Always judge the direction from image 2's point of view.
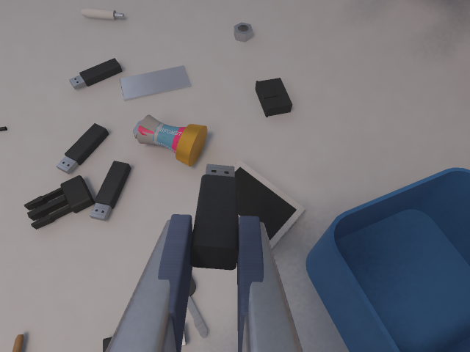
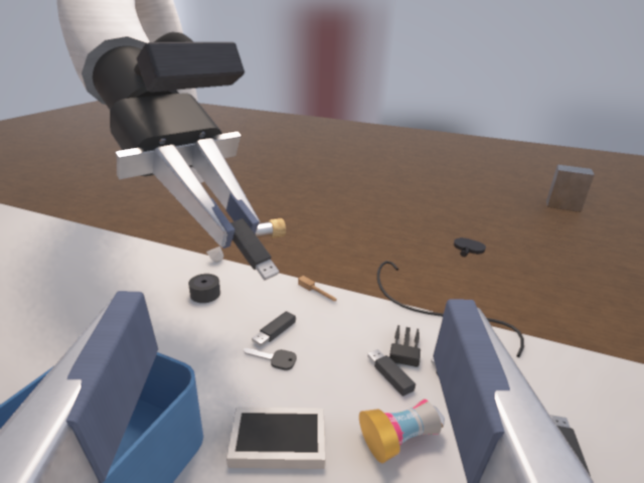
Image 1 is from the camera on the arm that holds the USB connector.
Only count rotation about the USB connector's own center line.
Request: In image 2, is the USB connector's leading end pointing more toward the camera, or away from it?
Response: Toward

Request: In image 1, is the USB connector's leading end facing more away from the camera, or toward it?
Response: Away
